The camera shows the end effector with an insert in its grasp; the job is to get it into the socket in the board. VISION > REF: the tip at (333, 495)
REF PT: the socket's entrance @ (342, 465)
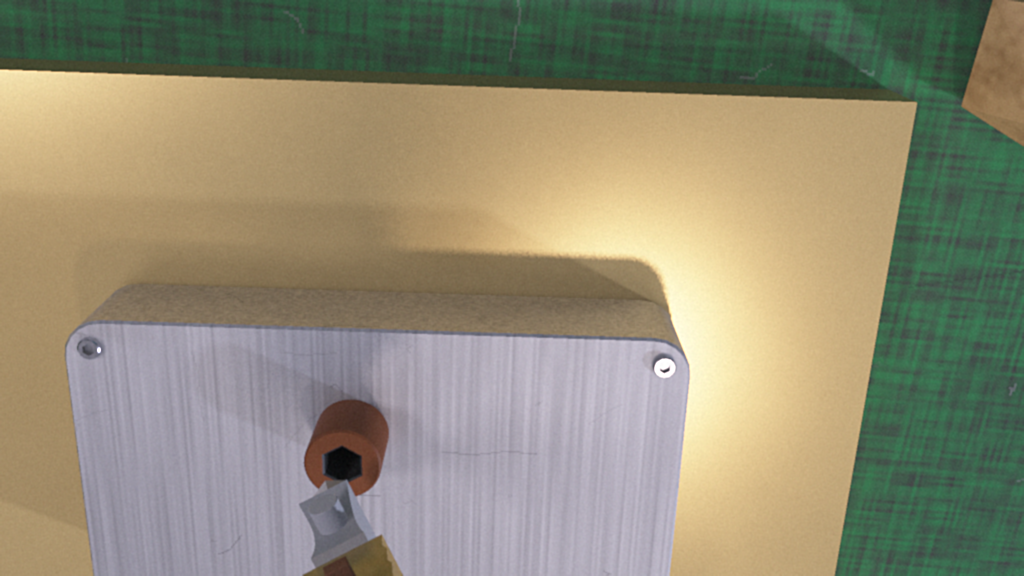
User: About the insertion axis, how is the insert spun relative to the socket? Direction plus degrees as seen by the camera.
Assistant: CCW 23°
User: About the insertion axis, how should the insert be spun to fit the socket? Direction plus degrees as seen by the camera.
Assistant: CW 23°
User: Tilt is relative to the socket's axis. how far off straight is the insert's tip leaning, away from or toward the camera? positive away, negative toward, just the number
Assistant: +7°
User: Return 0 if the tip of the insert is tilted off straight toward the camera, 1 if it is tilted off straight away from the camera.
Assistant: 1
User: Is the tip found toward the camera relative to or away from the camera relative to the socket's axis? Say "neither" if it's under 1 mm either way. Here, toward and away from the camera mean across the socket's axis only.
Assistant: neither
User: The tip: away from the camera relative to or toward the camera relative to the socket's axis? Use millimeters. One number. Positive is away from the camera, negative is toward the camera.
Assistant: +0.1
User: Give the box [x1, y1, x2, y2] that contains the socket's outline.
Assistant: [323, 447, 360, 482]
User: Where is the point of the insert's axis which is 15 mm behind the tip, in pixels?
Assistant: (346, 540)
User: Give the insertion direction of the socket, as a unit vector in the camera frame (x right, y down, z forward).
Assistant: [0.00, -0.35, 0.94]
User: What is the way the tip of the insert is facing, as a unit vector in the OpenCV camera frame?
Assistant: [-0.30, -0.30, 0.90]
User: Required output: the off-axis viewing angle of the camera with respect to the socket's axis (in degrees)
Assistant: 32
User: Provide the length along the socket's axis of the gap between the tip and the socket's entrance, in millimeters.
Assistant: 10.2
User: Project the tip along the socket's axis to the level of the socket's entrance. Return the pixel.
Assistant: (342, 465)
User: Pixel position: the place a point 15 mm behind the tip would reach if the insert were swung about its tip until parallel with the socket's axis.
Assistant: (317, 545)
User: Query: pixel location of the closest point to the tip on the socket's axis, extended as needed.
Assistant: (333, 494)
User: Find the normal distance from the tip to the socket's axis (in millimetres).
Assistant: 0.1
